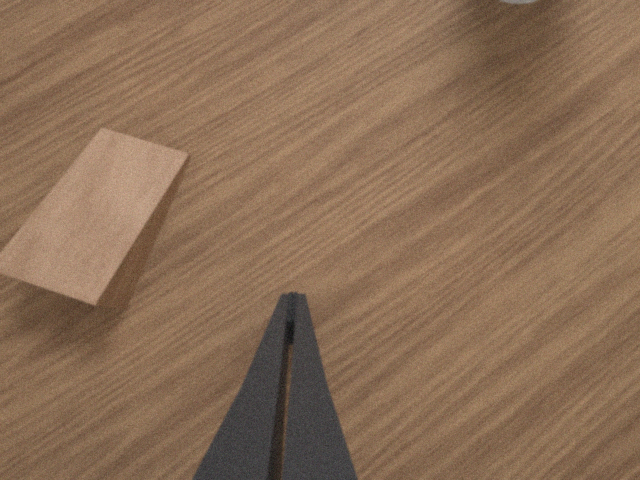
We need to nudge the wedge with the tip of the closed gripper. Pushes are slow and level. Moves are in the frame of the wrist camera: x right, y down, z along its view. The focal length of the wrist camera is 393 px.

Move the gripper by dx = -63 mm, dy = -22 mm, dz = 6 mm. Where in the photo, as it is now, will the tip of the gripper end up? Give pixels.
[127, 241]

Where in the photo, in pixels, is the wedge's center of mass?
[96, 229]

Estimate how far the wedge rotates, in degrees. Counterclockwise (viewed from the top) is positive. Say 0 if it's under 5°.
0

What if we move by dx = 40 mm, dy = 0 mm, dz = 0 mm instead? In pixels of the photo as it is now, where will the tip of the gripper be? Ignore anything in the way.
[406, 303]
